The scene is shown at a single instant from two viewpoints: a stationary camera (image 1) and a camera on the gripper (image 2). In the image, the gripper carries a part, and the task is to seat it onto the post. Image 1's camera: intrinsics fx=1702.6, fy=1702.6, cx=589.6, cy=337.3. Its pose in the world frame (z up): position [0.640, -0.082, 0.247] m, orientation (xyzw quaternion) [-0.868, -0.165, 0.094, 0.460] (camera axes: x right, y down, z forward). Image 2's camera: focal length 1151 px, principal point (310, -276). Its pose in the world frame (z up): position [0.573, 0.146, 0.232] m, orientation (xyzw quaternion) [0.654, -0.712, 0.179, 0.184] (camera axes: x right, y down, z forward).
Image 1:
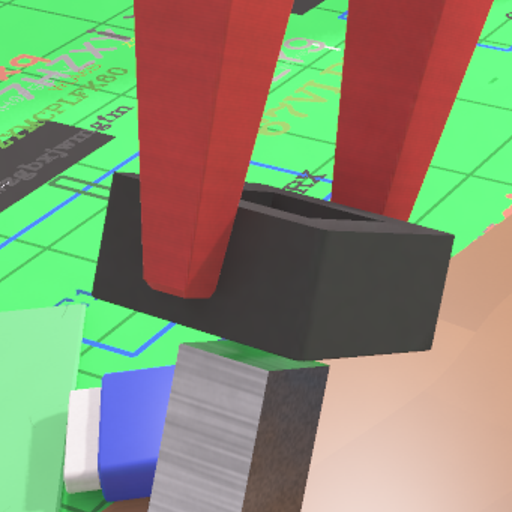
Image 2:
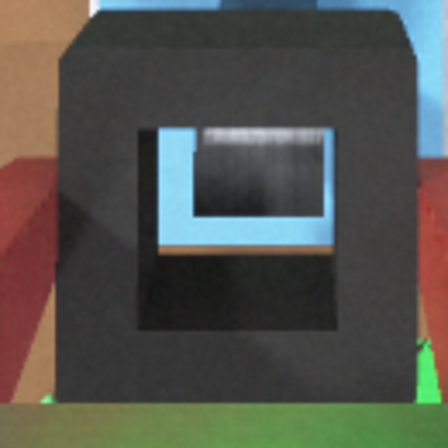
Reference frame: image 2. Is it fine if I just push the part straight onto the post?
Yes. It's lined up and straight, so slide it straight on.
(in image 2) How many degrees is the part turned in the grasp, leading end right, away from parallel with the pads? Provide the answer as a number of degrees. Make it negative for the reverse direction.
0.0
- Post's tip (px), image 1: (256, 354)
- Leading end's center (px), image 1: (267, 324)
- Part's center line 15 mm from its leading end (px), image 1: (287, 223)
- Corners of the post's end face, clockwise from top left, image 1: (179, 342), (244, 338), (330, 365), (268, 371)
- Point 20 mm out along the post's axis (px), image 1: (282, 218)
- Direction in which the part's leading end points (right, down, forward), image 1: [-0.21, 0.97, 0.13]
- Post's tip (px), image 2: (258, 152)
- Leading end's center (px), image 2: (245, 165)
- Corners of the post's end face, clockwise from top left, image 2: (194, 86), (324, 86), (323, 217), (193, 217)
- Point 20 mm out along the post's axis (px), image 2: (252, 220)
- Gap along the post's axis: 4.4 mm
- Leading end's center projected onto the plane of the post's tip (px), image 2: (247, 152)
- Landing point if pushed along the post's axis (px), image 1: (261, 353)
